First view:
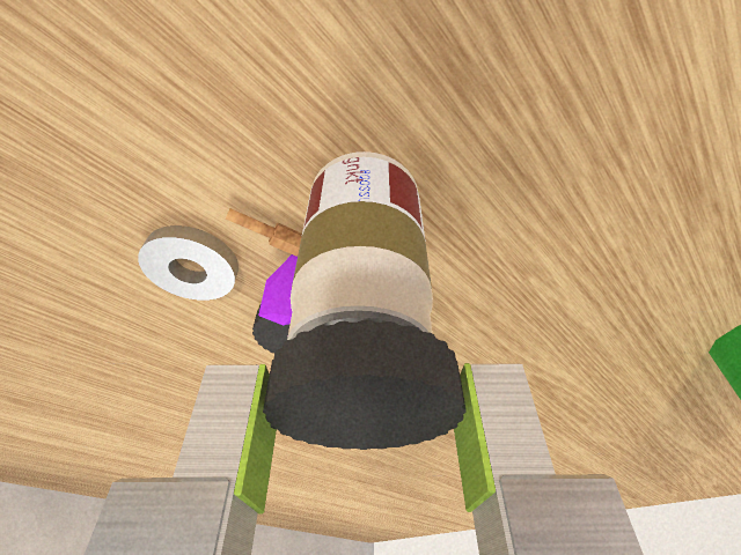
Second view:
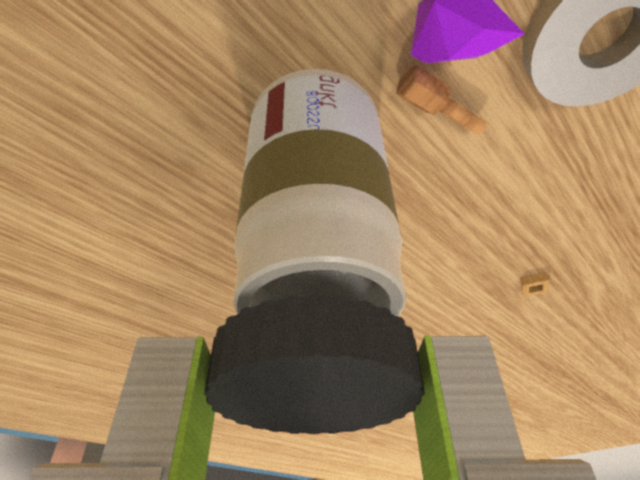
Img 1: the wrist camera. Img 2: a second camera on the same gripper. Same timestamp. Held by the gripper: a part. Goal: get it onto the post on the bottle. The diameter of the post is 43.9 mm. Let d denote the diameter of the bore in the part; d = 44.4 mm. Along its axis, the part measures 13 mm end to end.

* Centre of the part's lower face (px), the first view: (364, 371)
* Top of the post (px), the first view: (360, 353)
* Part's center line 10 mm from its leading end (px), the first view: (364, 407)
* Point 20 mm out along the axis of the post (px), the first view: (358, 419)
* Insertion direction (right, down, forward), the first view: [0.01, -0.74, 0.67]
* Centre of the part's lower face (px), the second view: (314, 349)
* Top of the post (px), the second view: (320, 309)
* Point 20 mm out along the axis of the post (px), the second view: (322, 388)
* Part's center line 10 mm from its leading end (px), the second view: (314, 388)
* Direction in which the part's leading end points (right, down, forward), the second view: [-0.01, -0.76, 0.65]
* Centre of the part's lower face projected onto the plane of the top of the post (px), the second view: (314, 319)
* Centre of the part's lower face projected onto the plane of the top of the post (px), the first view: (365, 344)
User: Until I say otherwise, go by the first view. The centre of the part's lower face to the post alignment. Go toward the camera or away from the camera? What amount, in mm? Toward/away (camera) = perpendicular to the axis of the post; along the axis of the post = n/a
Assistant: Away, 4.8 mm
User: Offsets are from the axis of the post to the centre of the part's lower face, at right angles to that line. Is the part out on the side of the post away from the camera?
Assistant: No
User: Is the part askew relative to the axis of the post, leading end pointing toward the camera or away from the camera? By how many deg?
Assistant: Toward, 2 degrees
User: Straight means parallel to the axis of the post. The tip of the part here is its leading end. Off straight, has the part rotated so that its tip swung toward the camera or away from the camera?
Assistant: Toward the camera
